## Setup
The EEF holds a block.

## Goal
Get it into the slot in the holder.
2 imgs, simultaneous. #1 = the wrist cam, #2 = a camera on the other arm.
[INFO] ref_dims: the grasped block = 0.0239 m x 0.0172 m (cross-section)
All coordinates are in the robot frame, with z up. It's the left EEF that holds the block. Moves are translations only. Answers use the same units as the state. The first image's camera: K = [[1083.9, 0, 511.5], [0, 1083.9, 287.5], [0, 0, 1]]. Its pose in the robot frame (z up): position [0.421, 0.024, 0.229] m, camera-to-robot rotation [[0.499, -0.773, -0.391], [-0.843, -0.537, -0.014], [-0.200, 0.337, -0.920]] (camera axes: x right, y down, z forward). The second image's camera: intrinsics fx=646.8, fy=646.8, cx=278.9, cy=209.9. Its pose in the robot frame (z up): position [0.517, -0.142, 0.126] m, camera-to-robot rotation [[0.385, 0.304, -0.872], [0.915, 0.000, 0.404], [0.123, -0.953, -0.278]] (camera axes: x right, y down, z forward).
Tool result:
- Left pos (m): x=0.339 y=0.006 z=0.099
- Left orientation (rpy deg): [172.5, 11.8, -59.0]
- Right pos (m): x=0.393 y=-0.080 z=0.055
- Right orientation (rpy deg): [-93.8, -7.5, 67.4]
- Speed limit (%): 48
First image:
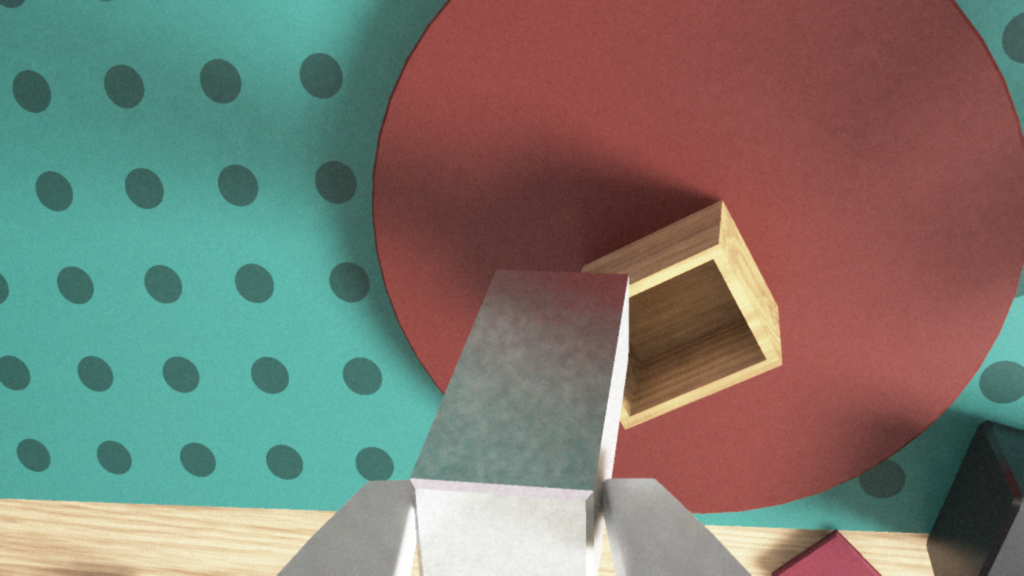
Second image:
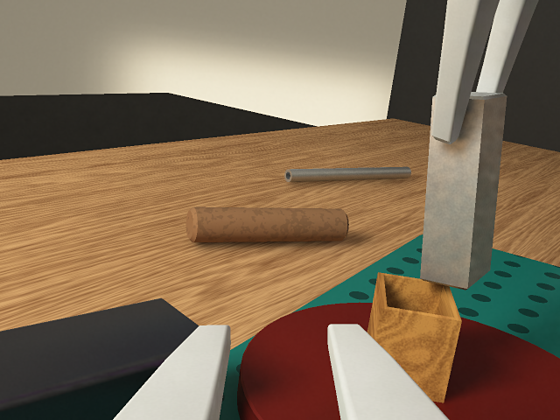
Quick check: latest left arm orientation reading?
[172.5, 11.8, -59.0]
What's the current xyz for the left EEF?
x=0.339 y=0.006 z=0.099
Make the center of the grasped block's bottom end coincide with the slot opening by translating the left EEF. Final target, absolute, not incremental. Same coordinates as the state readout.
x=0.344 y=-0.014 z=0.095
